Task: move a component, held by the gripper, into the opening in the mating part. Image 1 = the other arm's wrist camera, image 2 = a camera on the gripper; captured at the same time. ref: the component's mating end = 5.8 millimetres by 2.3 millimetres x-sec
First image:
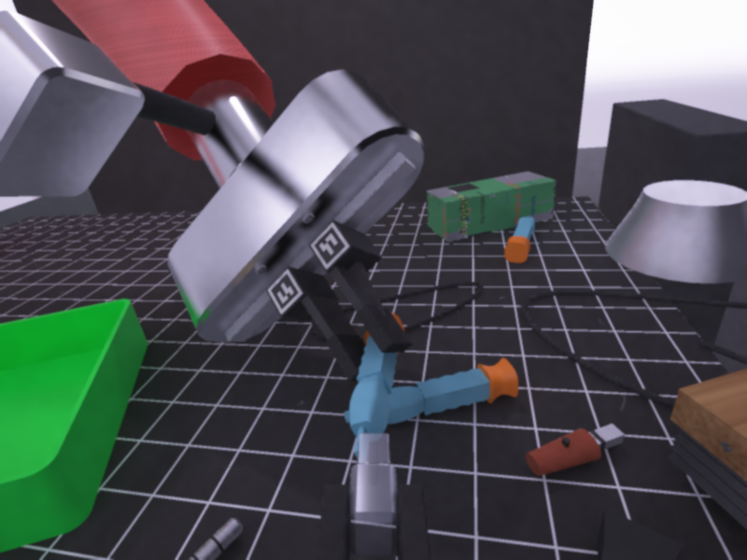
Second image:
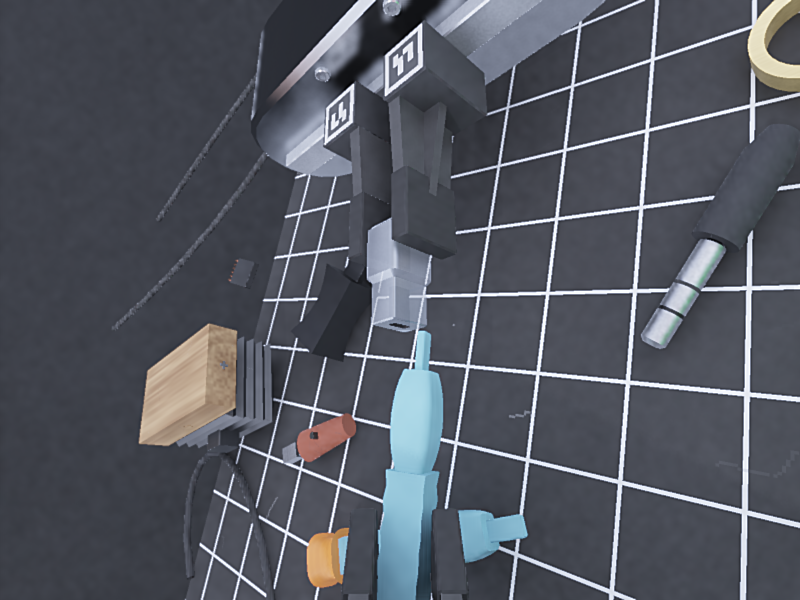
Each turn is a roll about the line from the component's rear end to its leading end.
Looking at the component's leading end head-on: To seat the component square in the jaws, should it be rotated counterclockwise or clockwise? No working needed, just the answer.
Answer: counterclockwise
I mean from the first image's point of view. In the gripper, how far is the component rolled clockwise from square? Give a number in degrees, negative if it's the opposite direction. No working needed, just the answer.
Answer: 22
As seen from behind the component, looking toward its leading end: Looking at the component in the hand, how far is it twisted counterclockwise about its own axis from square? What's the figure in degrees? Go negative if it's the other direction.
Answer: 22
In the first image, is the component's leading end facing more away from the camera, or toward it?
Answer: toward
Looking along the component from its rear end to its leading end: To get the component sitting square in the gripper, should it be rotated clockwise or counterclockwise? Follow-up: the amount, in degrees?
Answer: clockwise, 22°
